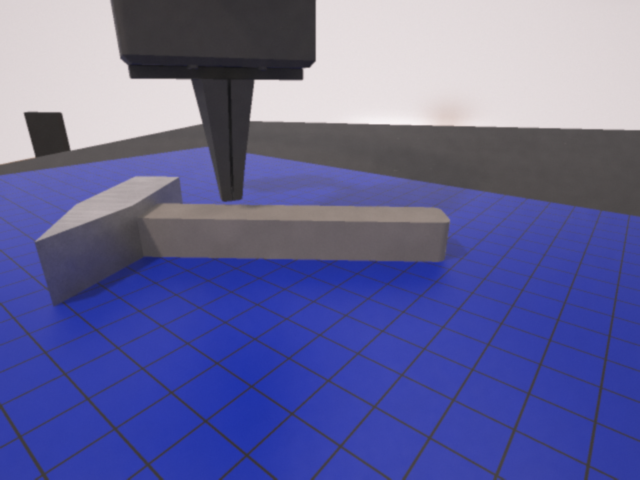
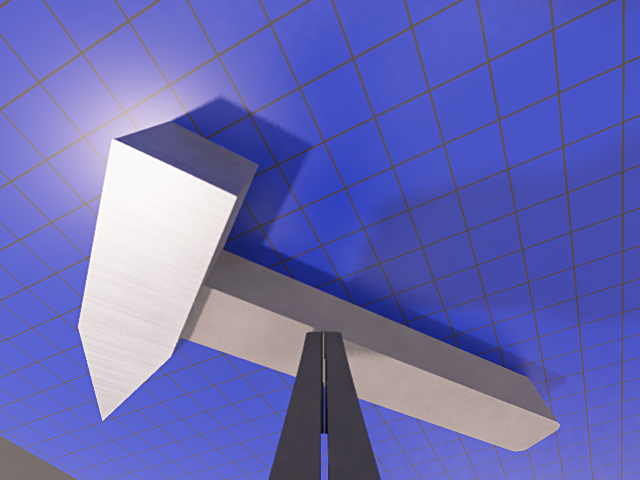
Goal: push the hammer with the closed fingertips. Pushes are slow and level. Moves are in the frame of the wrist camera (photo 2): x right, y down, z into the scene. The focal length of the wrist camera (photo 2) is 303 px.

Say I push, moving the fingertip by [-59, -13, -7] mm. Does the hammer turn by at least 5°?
No
